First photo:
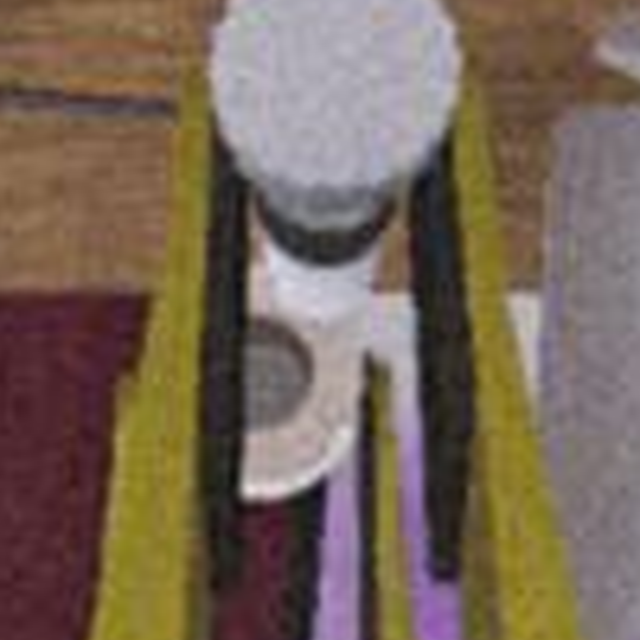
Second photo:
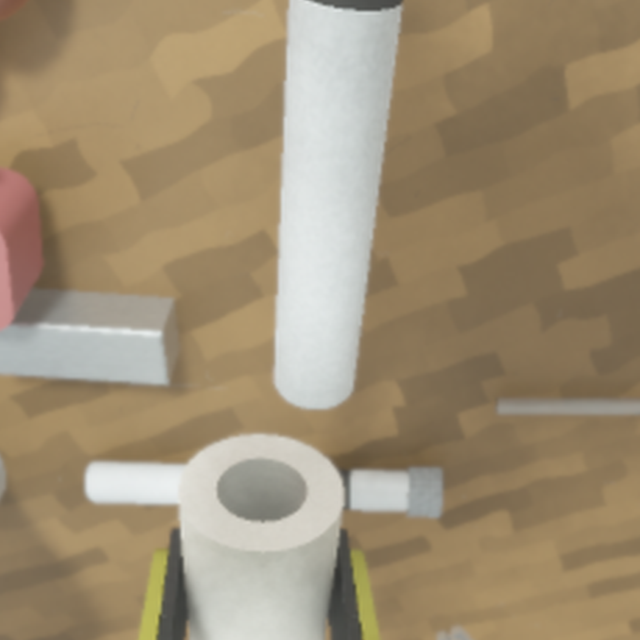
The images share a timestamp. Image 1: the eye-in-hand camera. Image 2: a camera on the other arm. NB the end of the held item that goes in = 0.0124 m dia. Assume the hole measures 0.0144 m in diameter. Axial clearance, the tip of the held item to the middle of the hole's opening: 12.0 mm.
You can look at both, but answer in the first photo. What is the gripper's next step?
Move the held item 0.0074 m to the left and 0.0114 m toward the bottom of the picture. Then push it straight in.
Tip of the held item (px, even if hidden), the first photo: (320, 268)
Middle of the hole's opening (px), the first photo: (254, 373)
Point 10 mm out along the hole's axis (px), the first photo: (252, 367)
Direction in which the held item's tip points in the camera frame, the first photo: [-0.14, 0.25, 0.96]
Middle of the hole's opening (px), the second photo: (262, 489)
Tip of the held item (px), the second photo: (313, 386)
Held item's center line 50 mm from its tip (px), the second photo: (343, 33)
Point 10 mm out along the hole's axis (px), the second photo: (263, 441)
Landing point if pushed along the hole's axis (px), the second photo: (308, 443)
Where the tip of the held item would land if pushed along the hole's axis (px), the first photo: (319, 279)

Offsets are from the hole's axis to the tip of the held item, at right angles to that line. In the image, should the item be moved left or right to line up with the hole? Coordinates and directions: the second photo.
Left

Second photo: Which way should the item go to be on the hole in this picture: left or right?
left
